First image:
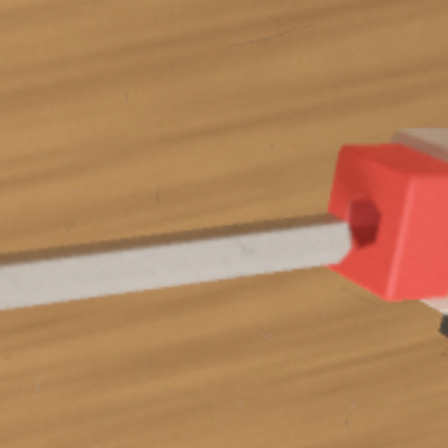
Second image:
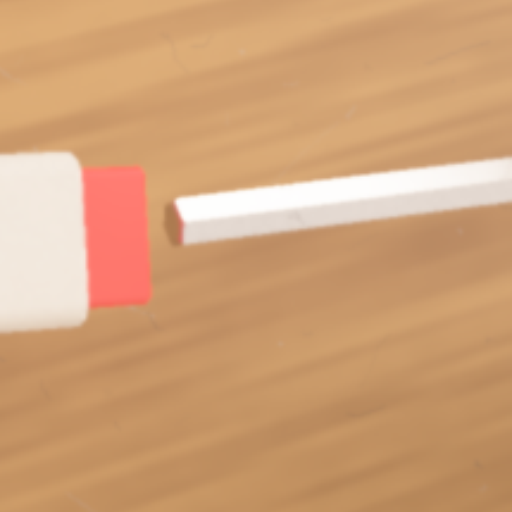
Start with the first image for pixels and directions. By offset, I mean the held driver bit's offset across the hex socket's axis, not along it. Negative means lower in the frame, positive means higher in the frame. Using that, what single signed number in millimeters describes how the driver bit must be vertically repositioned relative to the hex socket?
+1.5 mm
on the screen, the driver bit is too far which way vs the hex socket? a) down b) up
a
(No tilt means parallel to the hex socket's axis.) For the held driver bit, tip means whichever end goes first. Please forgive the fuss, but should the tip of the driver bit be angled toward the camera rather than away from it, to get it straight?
Yes
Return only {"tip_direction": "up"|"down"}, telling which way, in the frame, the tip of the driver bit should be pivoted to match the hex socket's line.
{"tip_direction": "down"}
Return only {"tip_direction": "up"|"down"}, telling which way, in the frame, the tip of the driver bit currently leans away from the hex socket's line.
{"tip_direction": "up"}
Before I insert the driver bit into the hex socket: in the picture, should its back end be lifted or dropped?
Lifted
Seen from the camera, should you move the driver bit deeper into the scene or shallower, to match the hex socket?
Deeper
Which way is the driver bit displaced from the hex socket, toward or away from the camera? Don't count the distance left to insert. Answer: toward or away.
toward
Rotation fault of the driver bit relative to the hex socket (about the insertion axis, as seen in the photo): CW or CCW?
CCW
